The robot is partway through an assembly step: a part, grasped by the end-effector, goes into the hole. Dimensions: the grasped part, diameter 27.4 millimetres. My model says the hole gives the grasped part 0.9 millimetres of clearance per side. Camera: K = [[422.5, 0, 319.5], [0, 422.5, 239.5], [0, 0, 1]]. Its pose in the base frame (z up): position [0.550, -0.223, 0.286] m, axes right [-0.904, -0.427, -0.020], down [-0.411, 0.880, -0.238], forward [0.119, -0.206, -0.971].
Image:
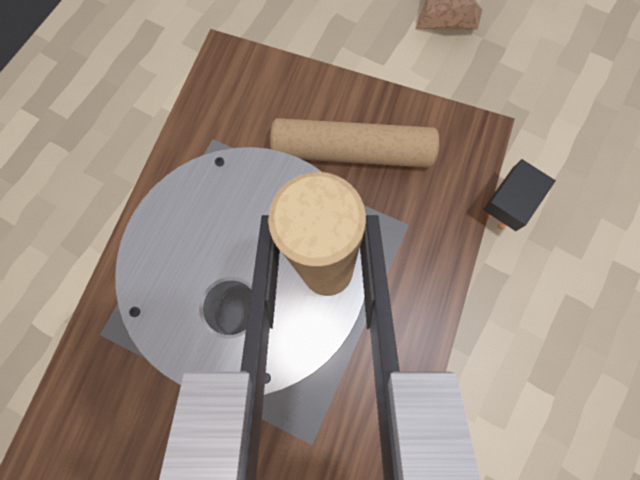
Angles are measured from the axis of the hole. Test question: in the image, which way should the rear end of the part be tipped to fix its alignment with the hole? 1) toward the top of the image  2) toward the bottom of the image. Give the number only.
1

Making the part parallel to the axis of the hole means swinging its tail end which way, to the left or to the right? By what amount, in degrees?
right, 1.4 degrees

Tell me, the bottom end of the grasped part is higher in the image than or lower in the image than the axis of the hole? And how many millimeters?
higher, 19 mm

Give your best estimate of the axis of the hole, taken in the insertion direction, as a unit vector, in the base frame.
[0.00, 0.00, -1.00]

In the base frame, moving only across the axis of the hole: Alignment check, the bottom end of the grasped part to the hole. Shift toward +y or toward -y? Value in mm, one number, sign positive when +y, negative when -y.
40

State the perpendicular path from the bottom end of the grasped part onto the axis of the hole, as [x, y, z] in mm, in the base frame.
[39.1, 39.7, 0.0]
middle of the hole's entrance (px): (229, 307)
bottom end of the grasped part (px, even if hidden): (327, 270)
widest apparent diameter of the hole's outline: 56 px
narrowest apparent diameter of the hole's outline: 53 px
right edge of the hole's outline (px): (256, 307)
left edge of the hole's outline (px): (202, 307)
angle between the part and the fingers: 58.9 degrees
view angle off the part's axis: 7.8 degrees
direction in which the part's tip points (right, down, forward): [0.05, 0.21, 0.98]
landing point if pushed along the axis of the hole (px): (327, 271)
